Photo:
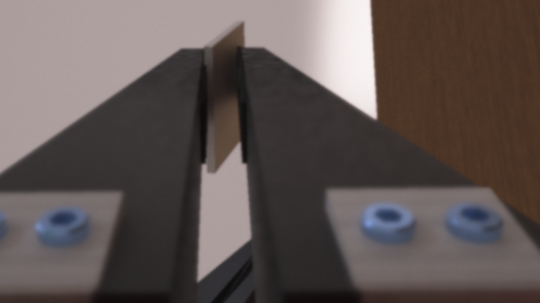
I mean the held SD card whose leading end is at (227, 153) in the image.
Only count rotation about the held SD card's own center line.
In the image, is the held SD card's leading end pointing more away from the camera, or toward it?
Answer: Away
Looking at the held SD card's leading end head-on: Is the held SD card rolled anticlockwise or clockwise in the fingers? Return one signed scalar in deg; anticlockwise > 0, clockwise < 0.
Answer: 19
